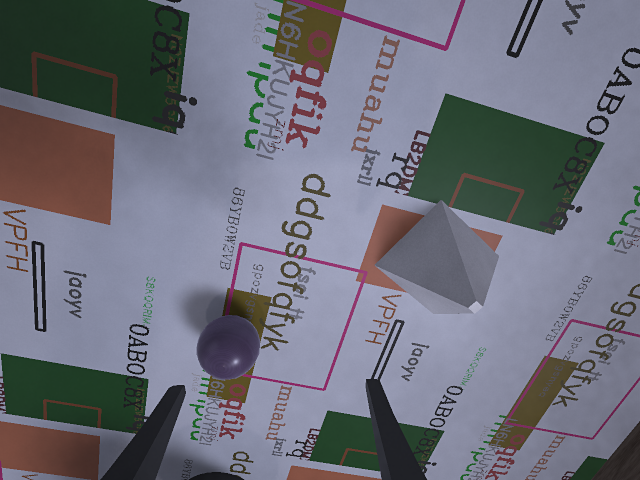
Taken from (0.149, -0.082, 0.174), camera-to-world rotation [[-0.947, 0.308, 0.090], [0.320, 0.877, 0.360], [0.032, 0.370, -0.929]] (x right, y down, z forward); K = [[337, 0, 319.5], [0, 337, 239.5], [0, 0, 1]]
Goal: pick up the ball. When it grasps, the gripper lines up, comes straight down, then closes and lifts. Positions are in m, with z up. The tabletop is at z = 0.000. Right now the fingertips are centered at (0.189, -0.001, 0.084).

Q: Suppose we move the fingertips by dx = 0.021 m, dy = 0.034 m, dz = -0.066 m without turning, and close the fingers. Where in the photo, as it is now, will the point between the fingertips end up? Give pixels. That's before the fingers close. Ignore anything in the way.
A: (274, 350)

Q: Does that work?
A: No.
